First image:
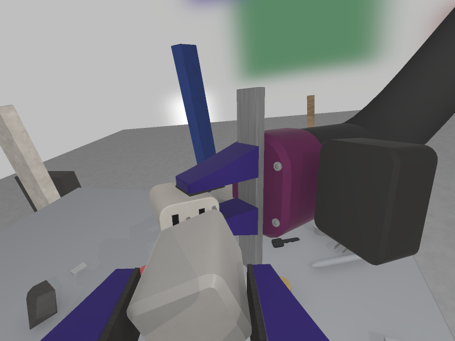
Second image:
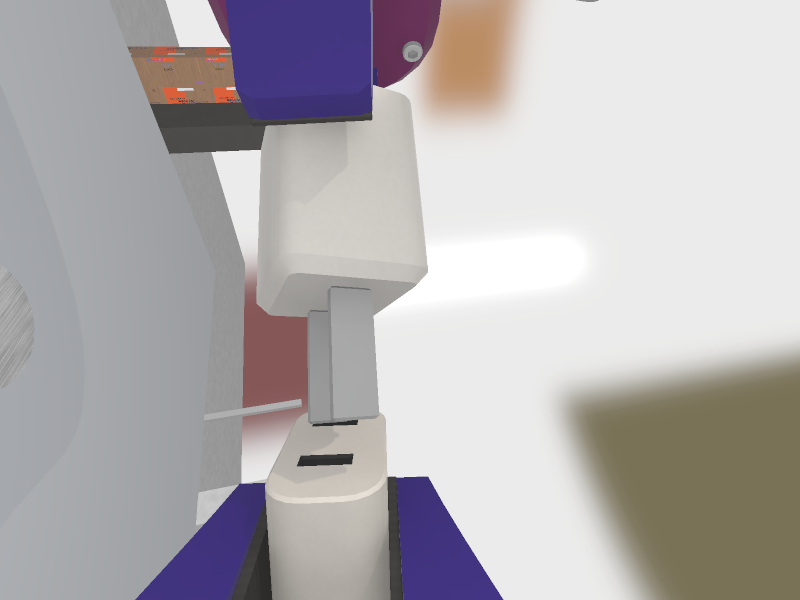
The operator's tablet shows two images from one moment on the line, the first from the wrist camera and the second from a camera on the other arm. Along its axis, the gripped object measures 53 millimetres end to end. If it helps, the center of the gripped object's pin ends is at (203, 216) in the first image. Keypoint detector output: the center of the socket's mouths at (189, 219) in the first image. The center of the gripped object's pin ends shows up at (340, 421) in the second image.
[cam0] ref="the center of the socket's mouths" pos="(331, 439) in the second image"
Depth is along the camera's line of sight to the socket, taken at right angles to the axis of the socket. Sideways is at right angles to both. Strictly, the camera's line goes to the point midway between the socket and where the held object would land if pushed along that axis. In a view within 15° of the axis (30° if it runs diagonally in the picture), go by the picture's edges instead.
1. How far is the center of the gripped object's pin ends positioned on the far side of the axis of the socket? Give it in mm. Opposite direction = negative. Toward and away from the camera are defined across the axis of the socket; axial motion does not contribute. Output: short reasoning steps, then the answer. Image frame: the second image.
The second image: tip at (340, 421), socket at (331, 439)
The first image: tip at (203, 216), socket at (189, 219)
Let g be the gap along the axis, d the offset away from the second image's camera, and s the offset to the right in the second image
s ≈ 1.6 mm
In the second image it looks 2.3 mm out along the axis: 0.9 g + 0.44 d - 0.01 s = 2.3
In the first image it looks 5.8 mm across the axis (right is positive): -0.94 d + 0.33 s = 5.8
Solving: g = 5.3 mm, d = -5.6 mm
Answer: -5.6
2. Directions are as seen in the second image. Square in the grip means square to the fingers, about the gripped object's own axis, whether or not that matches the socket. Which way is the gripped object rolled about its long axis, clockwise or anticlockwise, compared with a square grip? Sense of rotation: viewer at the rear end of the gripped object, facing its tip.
anticlockwise
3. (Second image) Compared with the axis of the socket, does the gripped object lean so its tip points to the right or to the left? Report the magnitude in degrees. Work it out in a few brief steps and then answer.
Tip at (340, 421)
50 mm back along its center line: (332, 134)
If it were straight, that would be at (326, 54)
The difference has a component of 4.8 px to the right
At about 6.49 px/mm, that's 4.8 / 6.49 = 0.7 mm
Its rear end leans asin(0.7 / 50) = 1° that way, so its tip points to the left
Answer: 1 degree left
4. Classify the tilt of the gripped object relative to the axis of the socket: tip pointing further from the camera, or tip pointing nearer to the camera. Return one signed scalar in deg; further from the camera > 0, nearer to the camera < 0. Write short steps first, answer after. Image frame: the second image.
If it were straight, the gripped object would be seen about 66° from end-on
It's seen about 91° from end-on
Its rear end leans 91 - 66 = 25° further from the camera, so its tip points nearer to the camera
Answer: -25
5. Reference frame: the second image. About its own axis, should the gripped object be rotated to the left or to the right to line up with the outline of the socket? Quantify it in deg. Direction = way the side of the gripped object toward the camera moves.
24 degrees left
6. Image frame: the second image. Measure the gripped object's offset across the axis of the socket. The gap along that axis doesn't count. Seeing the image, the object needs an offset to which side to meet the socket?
The left
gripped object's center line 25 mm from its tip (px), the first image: (199, 253)
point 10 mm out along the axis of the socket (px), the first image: (196, 229)
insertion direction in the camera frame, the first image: [-0.44, -0.23, 0.87]
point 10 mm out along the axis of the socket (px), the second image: (328, 378)
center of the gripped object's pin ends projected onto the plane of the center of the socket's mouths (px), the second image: (342, 455)
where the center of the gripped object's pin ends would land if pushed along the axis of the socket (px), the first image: (199, 212)
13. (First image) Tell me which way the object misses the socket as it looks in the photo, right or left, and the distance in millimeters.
Right, 5.8 millimeters
